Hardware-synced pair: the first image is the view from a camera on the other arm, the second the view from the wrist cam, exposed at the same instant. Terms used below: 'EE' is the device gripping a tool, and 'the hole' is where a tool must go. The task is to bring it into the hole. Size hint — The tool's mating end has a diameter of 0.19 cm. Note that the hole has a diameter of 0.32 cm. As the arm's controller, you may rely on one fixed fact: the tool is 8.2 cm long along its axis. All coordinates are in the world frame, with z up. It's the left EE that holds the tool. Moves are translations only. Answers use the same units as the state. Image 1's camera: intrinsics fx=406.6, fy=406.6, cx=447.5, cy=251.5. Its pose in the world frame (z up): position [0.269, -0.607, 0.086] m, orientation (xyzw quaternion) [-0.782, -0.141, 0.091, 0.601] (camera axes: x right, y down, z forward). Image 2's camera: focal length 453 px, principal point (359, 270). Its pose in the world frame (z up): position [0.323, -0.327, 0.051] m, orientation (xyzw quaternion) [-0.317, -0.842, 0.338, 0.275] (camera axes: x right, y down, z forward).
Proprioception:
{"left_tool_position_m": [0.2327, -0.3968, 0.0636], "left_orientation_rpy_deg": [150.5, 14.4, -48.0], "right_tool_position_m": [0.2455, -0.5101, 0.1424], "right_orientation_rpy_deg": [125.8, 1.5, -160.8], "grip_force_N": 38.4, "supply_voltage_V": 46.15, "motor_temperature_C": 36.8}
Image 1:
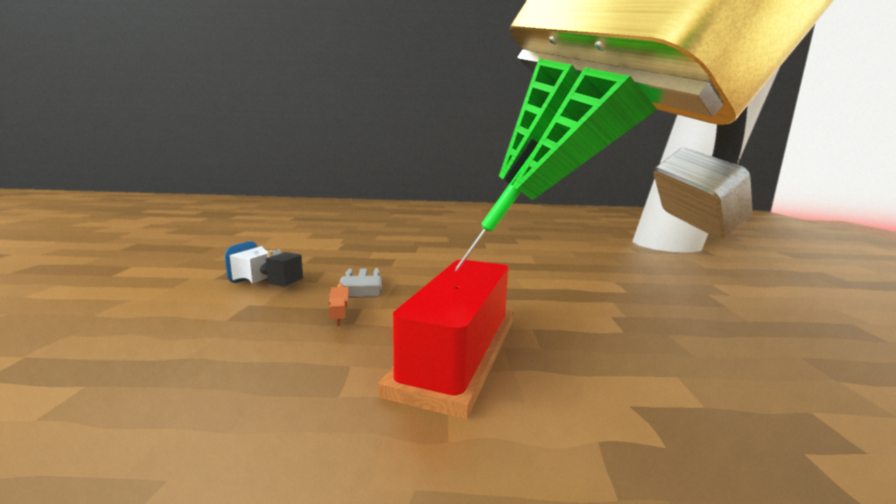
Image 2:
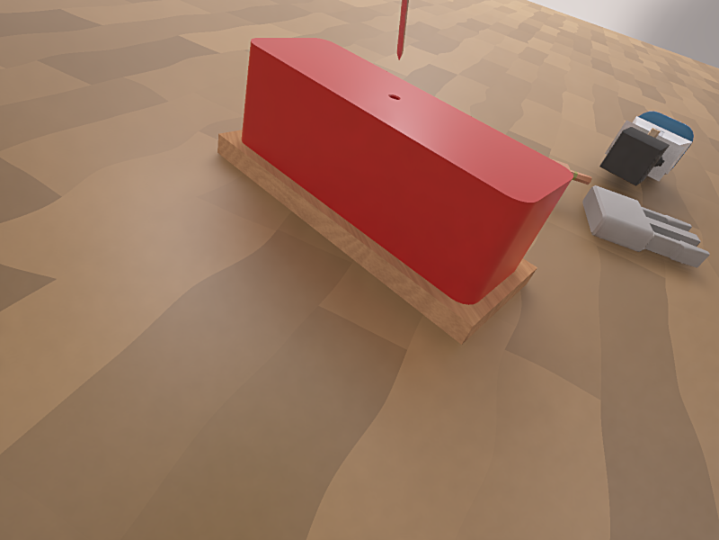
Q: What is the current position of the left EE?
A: [0.2327, -0.3968, 0.0636]
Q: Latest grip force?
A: 38.4 N
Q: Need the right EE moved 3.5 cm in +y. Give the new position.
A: [0.2455, -0.4751, 0.1424]
